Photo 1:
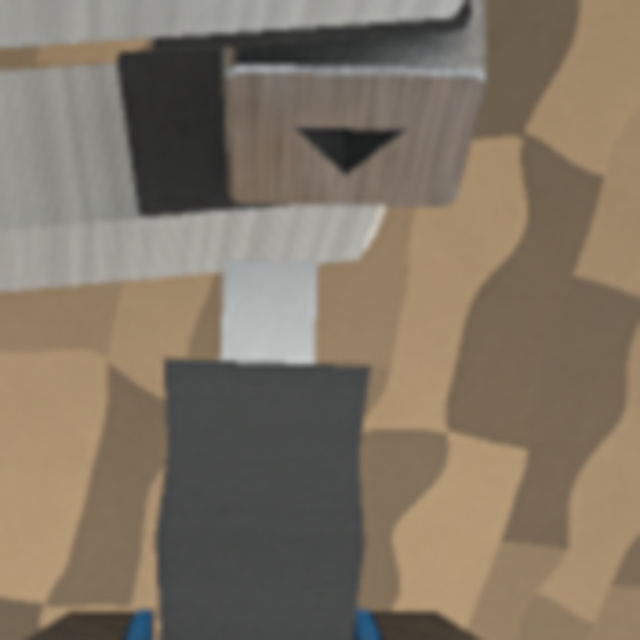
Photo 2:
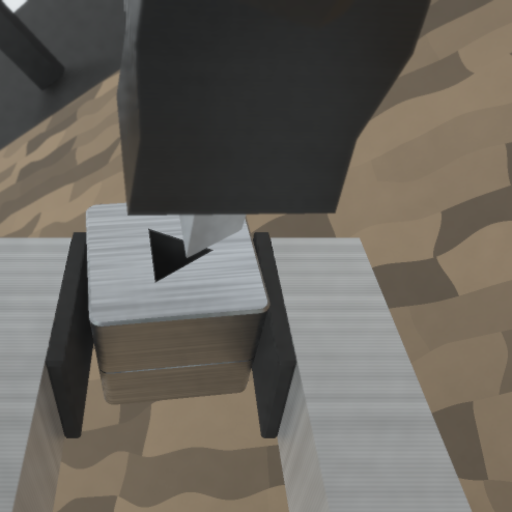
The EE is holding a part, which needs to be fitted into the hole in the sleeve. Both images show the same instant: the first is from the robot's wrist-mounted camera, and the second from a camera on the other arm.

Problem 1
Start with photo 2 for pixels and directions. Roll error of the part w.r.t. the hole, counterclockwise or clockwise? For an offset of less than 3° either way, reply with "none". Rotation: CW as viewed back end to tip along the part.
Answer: none
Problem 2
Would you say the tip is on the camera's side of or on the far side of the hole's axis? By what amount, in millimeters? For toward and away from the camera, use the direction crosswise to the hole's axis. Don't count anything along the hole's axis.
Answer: Camera's side, 6 mm
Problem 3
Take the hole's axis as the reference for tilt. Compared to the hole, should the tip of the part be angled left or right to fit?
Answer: Right.
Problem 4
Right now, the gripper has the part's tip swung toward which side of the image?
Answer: Left
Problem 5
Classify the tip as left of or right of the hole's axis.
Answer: Right
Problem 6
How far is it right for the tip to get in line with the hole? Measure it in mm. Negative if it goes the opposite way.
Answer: -4
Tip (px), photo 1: (271, 269)
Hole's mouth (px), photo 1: (348, 145)
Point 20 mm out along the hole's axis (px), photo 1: (347, 351)
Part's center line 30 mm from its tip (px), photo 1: (258, 592)
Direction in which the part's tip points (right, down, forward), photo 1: [0.04, -0.99, 0.11]
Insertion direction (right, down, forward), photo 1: [0.02, -0.98, 0.19]
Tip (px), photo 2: (201, 231)
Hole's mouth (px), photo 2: (172, 253)
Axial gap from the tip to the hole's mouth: 11 mm
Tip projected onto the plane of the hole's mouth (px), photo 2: (196, 290)
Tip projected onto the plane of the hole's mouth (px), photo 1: (272, 157)
